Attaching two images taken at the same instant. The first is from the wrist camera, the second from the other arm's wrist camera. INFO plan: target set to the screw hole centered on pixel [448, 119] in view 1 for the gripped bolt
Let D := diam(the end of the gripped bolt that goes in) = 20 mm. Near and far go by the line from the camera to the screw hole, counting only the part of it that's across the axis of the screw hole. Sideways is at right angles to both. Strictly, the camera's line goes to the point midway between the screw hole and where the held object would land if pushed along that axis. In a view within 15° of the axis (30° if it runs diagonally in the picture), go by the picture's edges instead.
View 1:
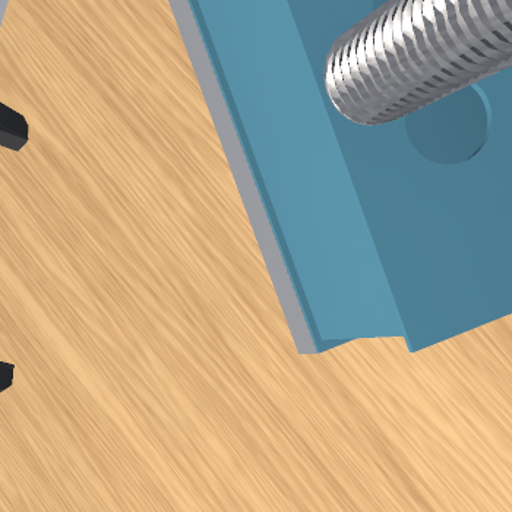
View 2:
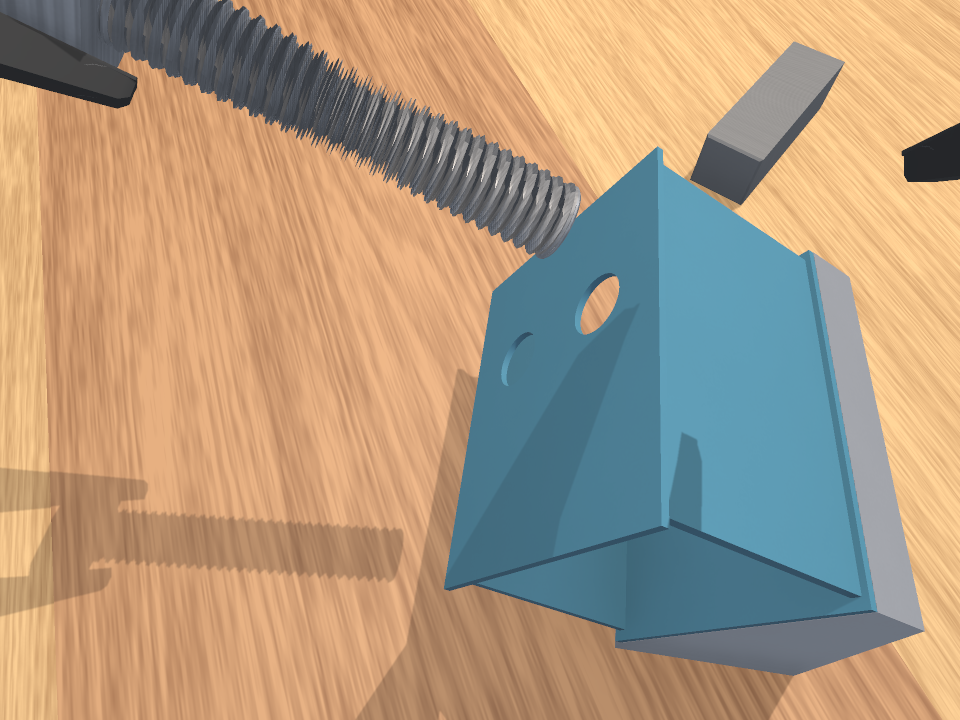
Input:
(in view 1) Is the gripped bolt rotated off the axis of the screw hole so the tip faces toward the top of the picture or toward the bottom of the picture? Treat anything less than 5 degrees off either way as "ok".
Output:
ok
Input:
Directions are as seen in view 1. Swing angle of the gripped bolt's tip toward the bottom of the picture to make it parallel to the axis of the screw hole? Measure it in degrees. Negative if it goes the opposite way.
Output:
2.9
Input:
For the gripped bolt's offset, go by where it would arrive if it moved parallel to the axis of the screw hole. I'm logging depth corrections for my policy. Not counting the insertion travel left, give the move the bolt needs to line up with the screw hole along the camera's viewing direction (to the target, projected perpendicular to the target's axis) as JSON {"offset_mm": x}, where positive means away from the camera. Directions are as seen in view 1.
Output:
{"offset_mm": 26.8}
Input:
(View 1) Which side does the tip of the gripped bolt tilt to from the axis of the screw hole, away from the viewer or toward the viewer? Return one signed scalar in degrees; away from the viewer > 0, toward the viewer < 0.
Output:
-4.8
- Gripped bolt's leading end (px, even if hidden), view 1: [369, 76]
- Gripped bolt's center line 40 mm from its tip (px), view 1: [480, 11]
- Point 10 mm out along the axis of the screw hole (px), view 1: [467, 109]
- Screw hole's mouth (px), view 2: [596, 303]
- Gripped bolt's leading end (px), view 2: [559, 223]
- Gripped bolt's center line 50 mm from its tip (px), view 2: [369, 125]
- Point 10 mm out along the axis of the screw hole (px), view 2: [570, 289]
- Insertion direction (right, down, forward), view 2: [0.84, 0.39, 0.37]
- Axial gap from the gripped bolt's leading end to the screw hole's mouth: 35.7 mm
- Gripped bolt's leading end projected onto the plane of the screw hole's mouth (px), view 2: [667, 286]
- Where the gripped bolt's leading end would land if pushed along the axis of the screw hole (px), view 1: [314, 117]
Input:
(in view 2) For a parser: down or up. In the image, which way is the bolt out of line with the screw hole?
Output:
up
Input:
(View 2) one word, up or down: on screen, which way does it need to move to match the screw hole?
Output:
down
